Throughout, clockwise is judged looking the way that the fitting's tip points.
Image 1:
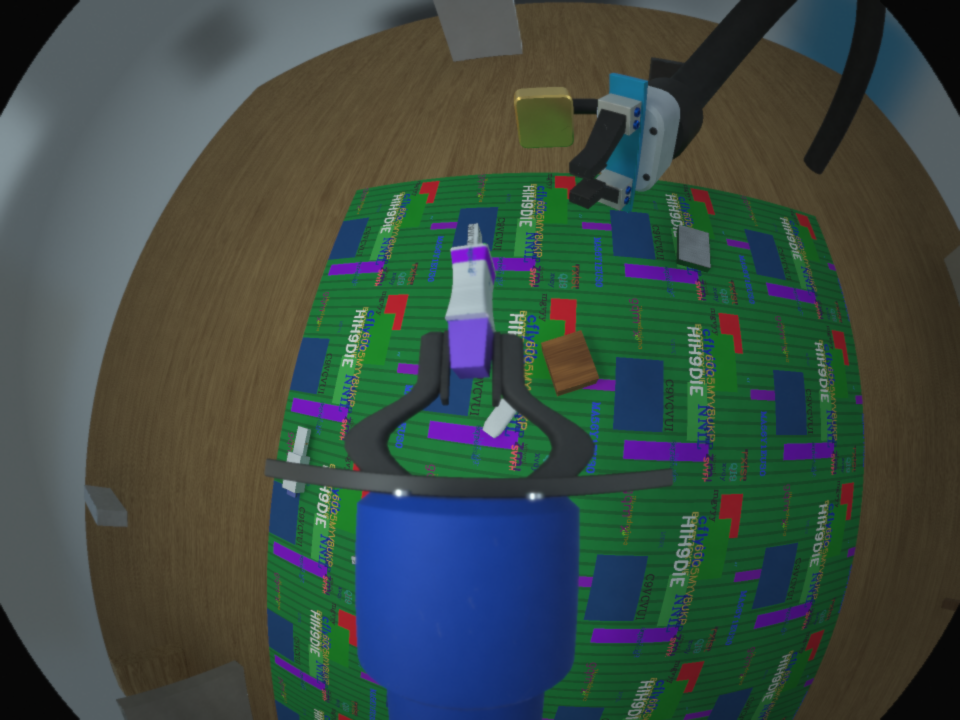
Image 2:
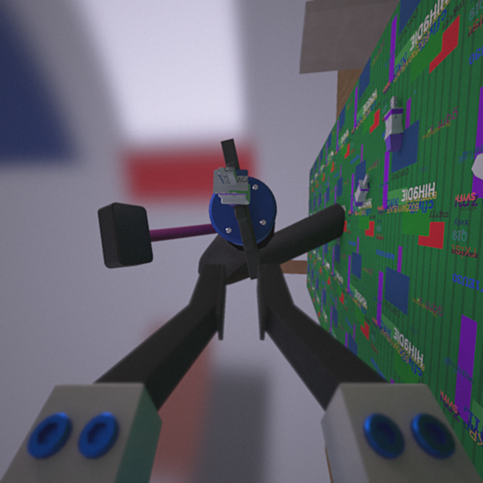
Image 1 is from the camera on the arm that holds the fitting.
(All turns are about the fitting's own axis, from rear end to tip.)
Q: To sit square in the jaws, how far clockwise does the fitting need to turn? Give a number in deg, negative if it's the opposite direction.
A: 14
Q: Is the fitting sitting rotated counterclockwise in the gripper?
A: yes
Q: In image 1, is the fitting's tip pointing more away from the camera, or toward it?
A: away
